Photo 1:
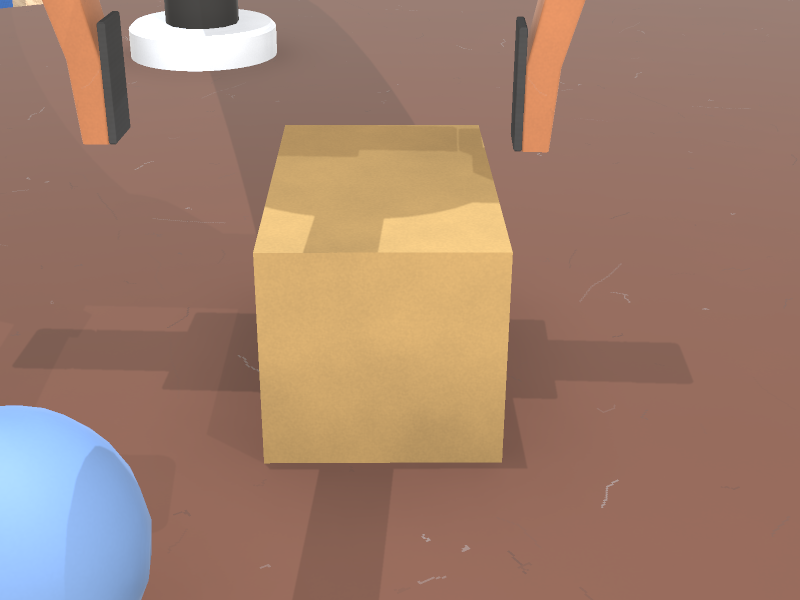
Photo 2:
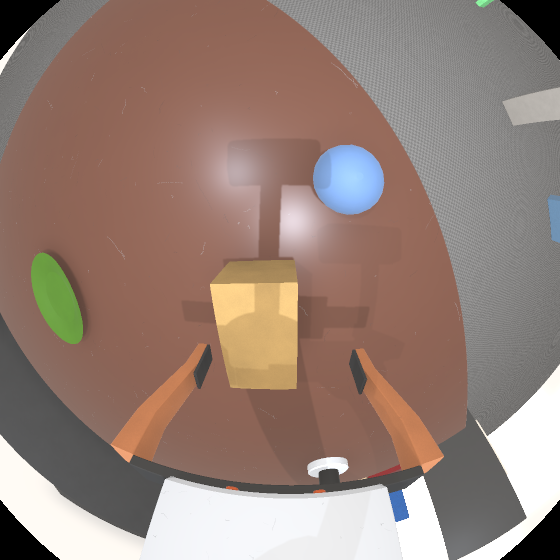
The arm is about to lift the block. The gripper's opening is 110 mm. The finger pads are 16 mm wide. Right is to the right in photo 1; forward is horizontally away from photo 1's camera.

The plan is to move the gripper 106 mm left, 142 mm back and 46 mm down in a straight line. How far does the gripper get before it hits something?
About 43 mm
